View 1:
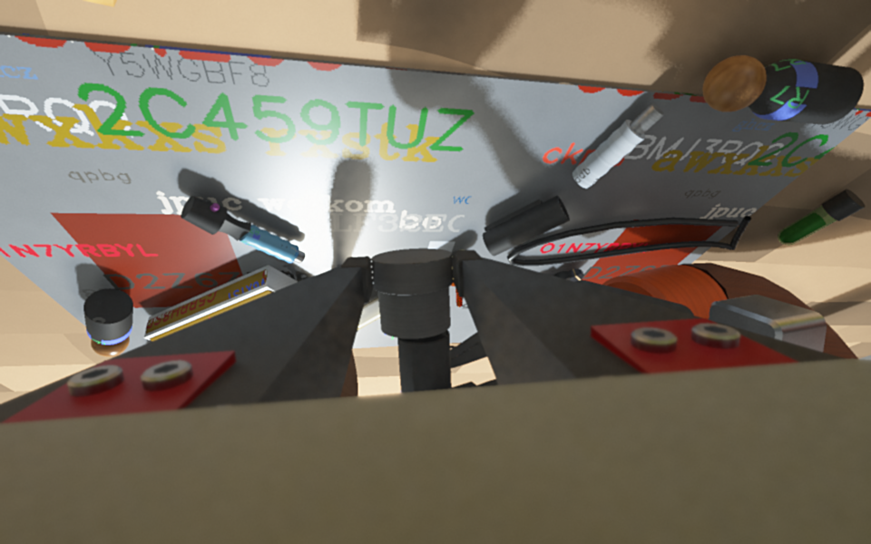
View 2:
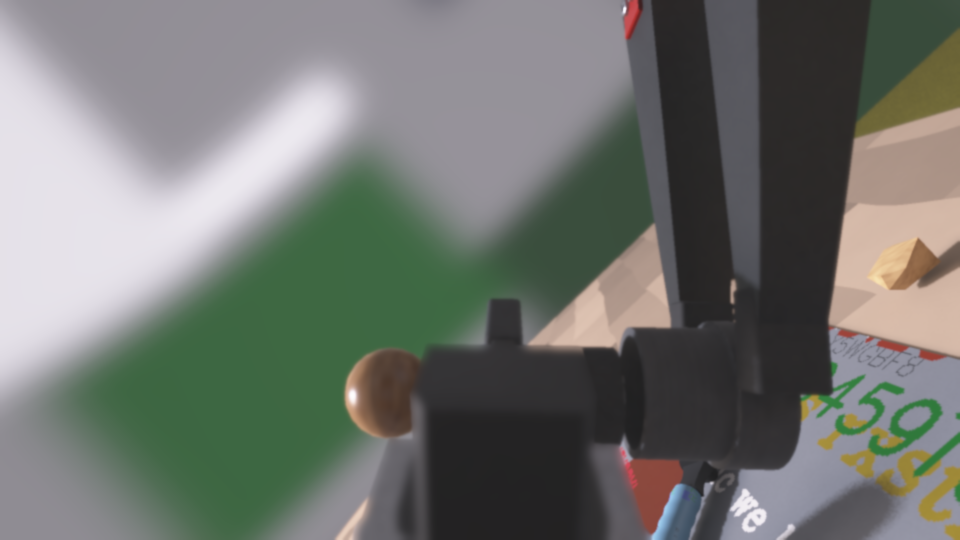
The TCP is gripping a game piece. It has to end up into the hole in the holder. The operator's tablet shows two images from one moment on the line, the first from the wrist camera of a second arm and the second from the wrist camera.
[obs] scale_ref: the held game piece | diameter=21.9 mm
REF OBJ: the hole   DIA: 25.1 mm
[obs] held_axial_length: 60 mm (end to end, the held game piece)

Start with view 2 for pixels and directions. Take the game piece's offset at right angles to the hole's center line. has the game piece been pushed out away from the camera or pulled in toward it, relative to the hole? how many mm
pulled in toward the camera, 3 mm
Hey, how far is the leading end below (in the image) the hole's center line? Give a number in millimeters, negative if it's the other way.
1
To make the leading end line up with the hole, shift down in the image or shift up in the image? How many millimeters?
1 mm up
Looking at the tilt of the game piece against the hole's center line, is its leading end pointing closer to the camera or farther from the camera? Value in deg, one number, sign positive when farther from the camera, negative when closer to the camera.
0
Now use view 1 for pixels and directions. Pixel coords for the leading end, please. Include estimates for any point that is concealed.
(423, 332)
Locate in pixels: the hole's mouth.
(415, 325)
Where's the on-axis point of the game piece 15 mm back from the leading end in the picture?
(425, 366)
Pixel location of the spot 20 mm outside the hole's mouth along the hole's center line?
(418, 370)
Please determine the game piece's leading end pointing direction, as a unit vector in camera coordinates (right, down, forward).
[-0.04, -0.97, -0.22]
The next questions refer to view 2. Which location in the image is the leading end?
(615, 397)
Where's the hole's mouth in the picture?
(630, 391)
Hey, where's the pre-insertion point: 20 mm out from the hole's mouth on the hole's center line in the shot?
(540, 389)
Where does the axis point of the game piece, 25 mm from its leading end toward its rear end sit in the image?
(501, 394)
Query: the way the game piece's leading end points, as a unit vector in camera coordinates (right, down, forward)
[1.00, 0.01, -0.05]
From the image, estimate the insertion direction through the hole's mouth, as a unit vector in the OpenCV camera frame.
[1.00, 0.01, -0.04]
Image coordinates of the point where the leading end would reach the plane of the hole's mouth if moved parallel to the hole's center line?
(633, 397)
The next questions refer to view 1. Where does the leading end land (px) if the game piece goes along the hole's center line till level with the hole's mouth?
(422, 324)
